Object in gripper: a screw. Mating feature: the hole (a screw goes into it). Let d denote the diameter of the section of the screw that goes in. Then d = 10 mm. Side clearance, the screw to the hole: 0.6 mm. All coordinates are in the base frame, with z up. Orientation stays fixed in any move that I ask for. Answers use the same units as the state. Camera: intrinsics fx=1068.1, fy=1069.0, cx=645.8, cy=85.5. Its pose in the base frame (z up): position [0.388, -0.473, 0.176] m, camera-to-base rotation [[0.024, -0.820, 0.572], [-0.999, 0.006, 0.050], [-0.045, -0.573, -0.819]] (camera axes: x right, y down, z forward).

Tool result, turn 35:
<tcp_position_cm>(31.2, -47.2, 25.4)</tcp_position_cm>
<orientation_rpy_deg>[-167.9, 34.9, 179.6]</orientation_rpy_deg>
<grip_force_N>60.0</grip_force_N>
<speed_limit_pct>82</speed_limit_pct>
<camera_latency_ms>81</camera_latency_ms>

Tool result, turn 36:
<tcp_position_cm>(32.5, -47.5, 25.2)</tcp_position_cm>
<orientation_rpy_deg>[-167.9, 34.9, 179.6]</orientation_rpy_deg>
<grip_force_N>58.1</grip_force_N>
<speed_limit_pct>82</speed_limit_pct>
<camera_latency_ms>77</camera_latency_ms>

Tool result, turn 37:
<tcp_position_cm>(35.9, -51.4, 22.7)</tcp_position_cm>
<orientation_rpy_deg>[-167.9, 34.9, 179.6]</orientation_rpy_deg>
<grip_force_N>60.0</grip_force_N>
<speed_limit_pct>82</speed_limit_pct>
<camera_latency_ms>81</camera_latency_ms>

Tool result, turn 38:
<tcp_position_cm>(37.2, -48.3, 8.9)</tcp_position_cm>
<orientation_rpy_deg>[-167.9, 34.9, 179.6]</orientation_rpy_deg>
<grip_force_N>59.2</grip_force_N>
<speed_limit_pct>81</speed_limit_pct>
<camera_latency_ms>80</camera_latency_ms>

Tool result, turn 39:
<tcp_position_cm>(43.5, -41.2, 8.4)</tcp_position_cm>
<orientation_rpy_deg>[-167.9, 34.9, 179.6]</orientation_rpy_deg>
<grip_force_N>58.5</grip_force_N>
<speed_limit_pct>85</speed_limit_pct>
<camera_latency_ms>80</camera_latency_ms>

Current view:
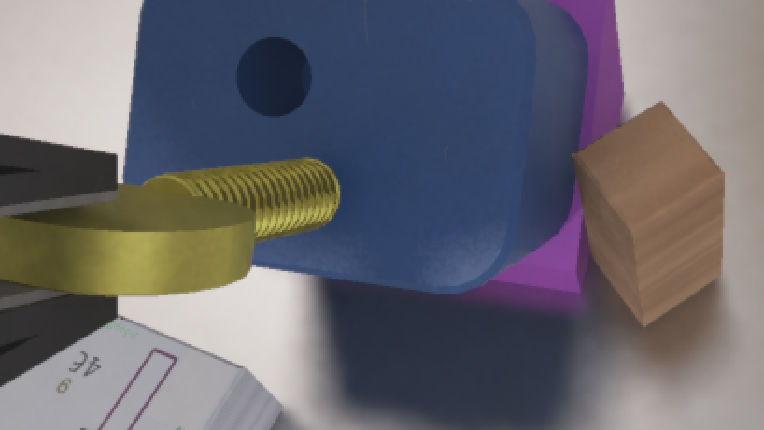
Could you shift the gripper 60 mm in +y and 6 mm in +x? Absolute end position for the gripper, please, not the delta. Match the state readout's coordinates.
(44.1, -35.2, 8.4)

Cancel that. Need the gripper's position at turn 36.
(32.5, -47.5, 25.2)

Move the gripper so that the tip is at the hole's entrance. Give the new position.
(44.9, -40.6, 9.1)
